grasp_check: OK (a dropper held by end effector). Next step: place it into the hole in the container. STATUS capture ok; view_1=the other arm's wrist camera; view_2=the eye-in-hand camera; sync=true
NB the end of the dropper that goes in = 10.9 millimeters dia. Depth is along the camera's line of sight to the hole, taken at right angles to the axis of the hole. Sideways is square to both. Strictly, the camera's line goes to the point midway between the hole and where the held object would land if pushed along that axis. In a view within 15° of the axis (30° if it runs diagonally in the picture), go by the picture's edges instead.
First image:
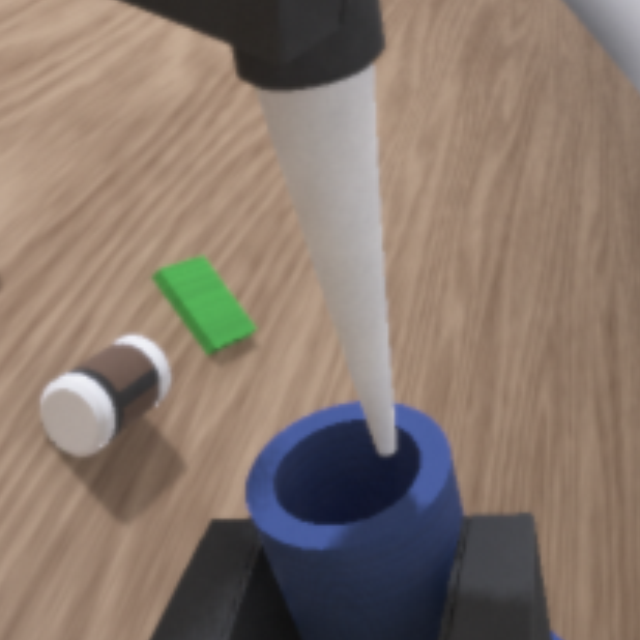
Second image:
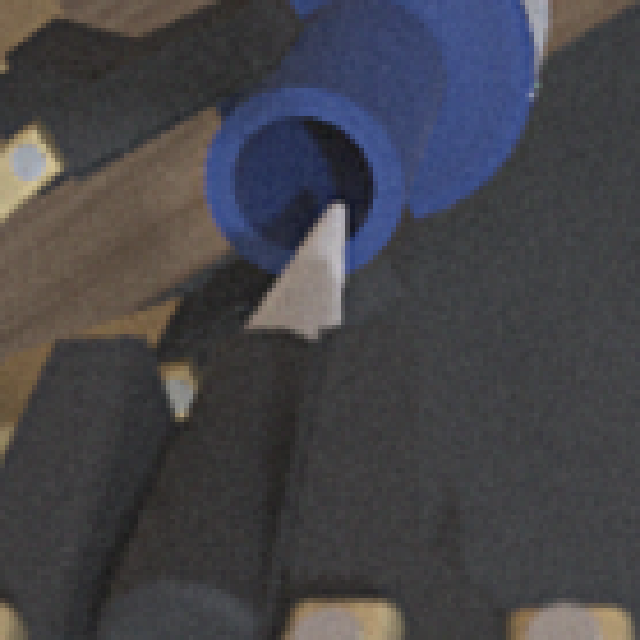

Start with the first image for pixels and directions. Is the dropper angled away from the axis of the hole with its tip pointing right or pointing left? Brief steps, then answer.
Tip at (387, 448)
30 mm back along its center line: (338, 210)
If it were straight, that would be at (329, 216)
The difference has a component of 10.6 px right
At about 10.55 px/mm, that's 10.6 / 10.55 = 1.0 mm
Its back end leans asin(1.0 / 30) = 2° that way, so its tip points left
Final answer: Left
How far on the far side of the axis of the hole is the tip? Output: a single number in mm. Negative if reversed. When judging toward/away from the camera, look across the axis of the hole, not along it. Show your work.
The first image: tip at (387, 448), hole at (346, 469)
The second image: tip at (336, 212), hole at (302, 185)
Let g be the gap along the axis, d the offset away from the first image's camera, and s the offset to the right in the first image
s ≈ 5.0 mm
In the first image it looks 0.9 mm out along the axis: 0.75 g + 0.66 d - 0.02 s = 0.9
In the second image it looks 0.8 mm out along the axis: 0.39 g - 0.91 d + 0.16 s = 0.8
Solving: g = 1.0 mm, d = 0.4 mm
Final answer: 0.4
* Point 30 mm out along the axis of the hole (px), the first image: (280, 241)
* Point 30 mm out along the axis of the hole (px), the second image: (246, 288)
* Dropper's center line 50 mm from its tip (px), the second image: (267, 415)
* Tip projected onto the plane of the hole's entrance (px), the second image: (338, 209)
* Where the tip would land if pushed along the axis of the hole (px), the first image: (388, 455)
